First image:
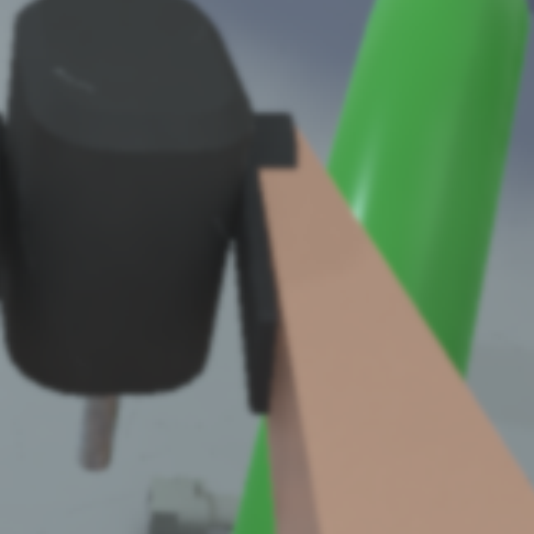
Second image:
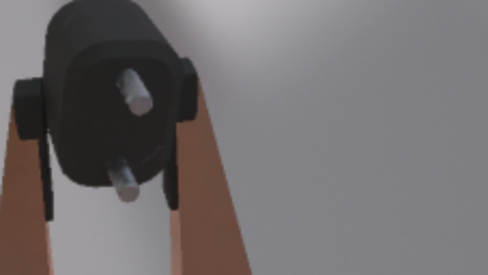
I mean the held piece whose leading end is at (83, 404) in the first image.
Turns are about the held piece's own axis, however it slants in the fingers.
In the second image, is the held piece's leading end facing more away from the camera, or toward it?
toward

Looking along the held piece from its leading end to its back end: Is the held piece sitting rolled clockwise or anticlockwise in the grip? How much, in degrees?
9.2° clockwise

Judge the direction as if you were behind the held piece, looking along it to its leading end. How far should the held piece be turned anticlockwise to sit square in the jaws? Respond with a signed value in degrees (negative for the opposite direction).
-9.2

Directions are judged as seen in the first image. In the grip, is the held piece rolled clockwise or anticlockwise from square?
anticlockwise

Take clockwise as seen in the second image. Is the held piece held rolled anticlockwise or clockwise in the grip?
clockwise
